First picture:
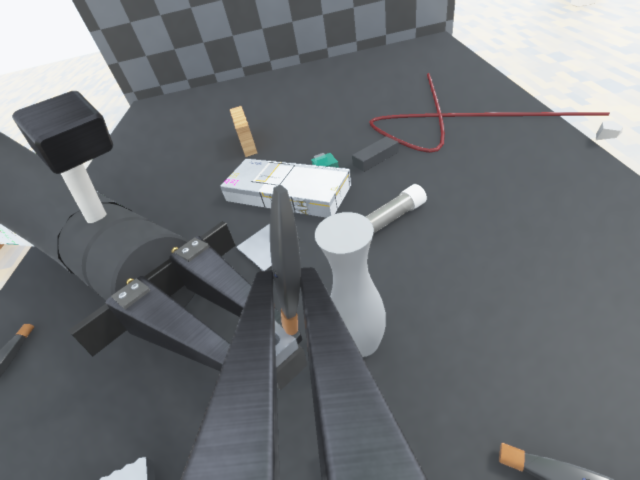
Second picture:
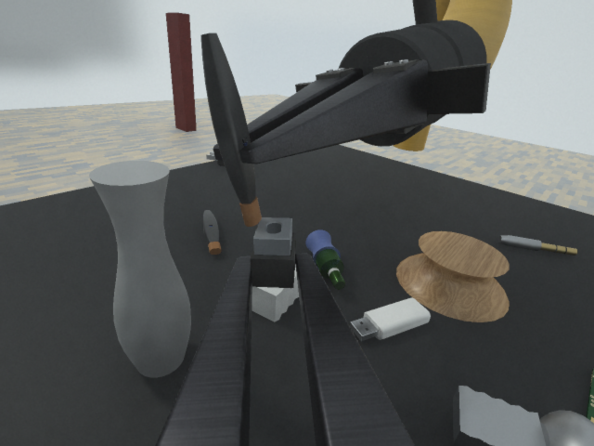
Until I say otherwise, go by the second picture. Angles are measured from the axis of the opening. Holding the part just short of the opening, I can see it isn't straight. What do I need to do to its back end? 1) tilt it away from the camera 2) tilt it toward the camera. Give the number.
2
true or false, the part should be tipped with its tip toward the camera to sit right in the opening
false
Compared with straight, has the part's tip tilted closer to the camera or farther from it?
Closer to the camera.
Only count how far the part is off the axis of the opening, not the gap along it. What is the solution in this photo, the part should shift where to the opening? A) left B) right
B
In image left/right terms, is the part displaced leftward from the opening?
Yes
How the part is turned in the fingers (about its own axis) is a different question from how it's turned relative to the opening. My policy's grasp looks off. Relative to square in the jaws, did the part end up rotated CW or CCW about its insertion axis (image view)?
CCW
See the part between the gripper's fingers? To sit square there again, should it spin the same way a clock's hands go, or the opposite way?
It should spin the same way as a clock's hands, by 22°.
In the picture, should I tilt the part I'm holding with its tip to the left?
Yes
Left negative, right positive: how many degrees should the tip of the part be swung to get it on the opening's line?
-9°
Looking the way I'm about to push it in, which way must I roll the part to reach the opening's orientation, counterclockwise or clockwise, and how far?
Counterclockwise, 15°.
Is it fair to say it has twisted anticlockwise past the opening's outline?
No
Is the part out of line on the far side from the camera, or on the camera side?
On the far side from the camera, 4.6 mm.
